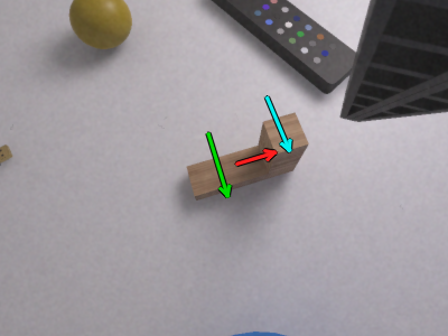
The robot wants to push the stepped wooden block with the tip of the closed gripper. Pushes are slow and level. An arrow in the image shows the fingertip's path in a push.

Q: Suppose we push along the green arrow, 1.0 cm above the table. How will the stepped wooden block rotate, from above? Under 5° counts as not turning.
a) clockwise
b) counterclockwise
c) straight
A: b
